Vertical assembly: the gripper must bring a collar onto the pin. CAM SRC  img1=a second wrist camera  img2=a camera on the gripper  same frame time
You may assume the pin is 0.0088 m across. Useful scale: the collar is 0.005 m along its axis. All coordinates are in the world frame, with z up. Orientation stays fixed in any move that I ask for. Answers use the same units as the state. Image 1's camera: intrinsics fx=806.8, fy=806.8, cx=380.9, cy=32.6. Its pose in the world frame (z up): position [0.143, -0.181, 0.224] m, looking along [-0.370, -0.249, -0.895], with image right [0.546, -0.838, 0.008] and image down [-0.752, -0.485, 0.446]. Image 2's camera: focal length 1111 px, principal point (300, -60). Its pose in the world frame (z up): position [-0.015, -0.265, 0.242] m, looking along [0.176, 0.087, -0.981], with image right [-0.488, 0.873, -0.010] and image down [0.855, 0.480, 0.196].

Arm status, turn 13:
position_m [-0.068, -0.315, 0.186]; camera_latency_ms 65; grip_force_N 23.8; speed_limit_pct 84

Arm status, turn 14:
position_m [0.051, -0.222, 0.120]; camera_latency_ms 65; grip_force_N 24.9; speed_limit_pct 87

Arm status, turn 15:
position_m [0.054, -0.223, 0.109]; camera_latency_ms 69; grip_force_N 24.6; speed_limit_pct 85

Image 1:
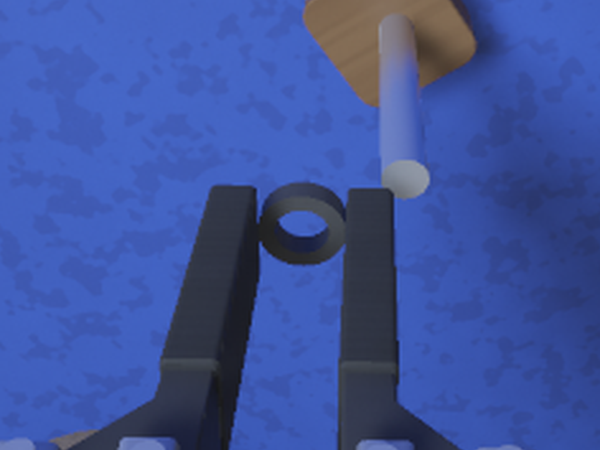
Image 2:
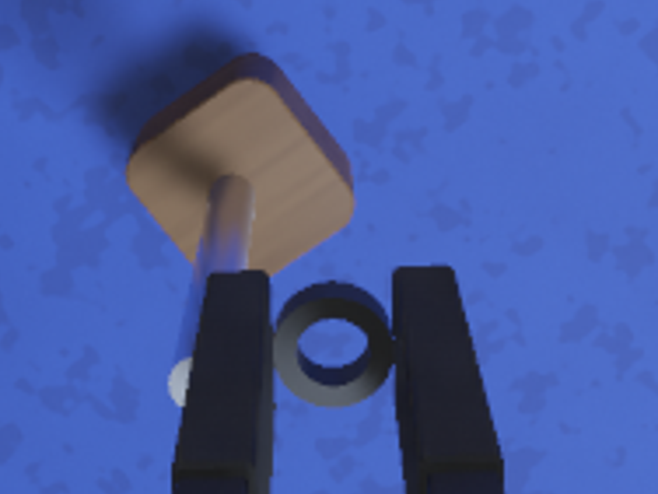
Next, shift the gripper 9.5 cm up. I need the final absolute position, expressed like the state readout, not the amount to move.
[0.054, -0.223, 0.204]
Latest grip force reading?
24.6 N
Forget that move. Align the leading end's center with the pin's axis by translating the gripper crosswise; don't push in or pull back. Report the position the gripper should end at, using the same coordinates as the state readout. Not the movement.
[0.070, -0.235, 0.109]
